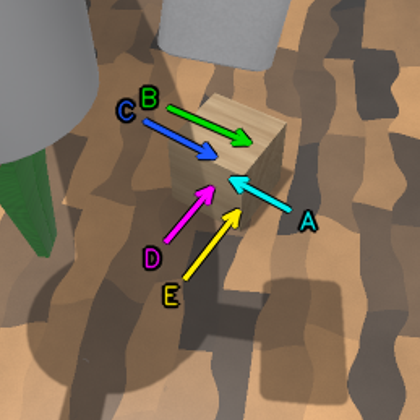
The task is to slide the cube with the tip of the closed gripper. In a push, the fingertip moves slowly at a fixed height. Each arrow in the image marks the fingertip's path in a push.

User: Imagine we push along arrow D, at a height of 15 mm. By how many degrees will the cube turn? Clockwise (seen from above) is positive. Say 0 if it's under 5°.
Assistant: 0
